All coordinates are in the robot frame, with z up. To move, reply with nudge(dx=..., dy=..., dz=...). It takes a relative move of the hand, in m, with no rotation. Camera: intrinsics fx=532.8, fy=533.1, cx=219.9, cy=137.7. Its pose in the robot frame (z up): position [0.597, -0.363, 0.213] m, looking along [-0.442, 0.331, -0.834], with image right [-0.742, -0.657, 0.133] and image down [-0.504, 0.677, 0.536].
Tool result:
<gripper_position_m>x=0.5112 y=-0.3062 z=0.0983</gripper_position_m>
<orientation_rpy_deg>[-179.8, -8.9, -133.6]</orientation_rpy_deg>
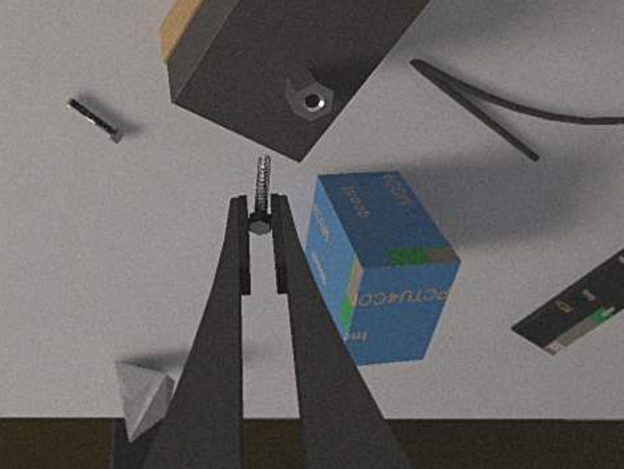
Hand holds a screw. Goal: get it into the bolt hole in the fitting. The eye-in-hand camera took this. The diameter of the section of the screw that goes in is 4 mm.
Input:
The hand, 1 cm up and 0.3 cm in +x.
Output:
nudge(dx=0.0030, dy=0.0000, dz=0.0100)
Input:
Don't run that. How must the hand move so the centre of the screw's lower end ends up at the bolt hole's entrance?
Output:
nudge(dx=0.0018, dy=-0.0237, dz=-0.0006)
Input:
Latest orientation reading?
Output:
[-179.8, -8.9, -133.6]
